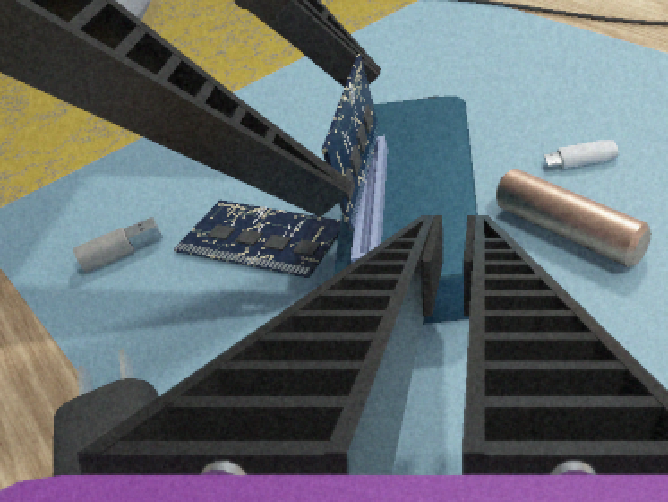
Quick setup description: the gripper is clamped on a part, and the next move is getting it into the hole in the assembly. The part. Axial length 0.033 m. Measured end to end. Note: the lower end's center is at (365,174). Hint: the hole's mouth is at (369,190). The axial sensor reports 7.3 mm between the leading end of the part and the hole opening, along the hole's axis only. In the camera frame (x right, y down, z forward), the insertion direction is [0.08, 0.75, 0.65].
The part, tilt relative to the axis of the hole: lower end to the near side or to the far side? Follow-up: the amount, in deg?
3 degrees to the near side

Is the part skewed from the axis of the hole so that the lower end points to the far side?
No

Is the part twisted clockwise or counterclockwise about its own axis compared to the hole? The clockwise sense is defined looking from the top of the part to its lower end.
Clockwise

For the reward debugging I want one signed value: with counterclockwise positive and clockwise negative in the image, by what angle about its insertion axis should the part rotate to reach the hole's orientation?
5°
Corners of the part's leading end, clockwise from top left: (375,130), (379,130), (353,229), (349,229)
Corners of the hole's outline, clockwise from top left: (370,140), (378,139), (368,251), (359,252)
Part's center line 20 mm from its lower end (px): (352,128)
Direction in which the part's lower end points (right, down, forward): [0.12, 0.78, 0.62]
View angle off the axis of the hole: 53 degrees
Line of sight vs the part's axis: 57 degrees
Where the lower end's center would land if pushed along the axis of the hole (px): (369,190)
